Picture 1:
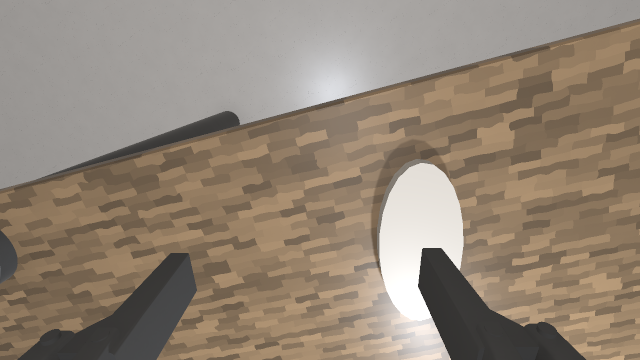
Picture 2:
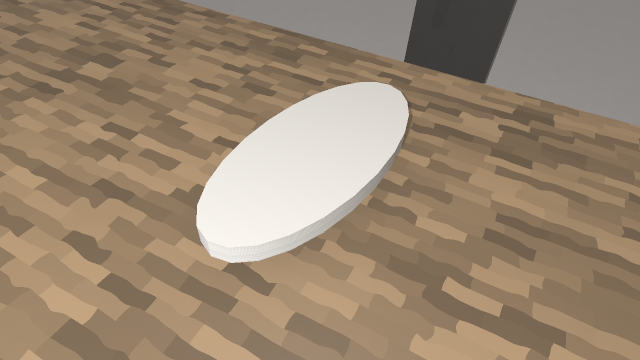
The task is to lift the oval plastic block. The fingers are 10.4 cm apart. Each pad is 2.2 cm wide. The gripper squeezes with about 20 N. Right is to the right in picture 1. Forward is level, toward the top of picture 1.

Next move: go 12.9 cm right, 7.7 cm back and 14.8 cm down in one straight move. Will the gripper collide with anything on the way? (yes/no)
yes
